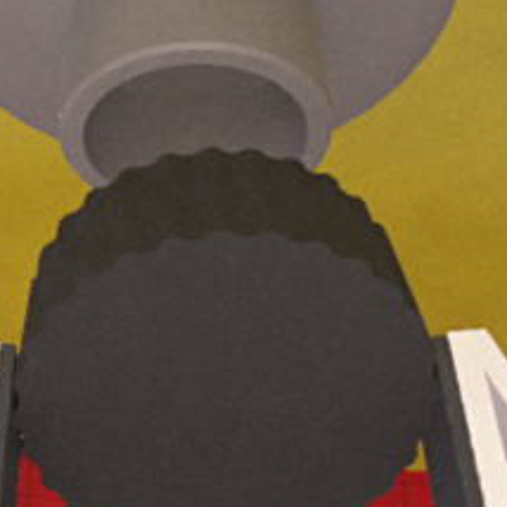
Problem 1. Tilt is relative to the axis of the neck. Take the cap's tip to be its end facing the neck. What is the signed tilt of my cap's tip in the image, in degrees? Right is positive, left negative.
-2°

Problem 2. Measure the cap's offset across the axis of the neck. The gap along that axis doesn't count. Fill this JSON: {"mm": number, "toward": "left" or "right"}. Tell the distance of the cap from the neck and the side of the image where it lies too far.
{"mm": 2, "toward": "right"}

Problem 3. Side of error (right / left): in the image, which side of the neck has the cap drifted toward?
Right

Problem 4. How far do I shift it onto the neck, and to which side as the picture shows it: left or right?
2 mm to the left

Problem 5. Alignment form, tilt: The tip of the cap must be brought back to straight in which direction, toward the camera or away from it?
The tip must be brought back 26° toward the camera.

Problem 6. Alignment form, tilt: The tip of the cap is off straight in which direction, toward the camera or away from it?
The tip is off straight by 26° away from the camera.

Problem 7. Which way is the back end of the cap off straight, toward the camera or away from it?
Toward the camera, by 26°.

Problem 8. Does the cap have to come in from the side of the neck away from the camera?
Yes
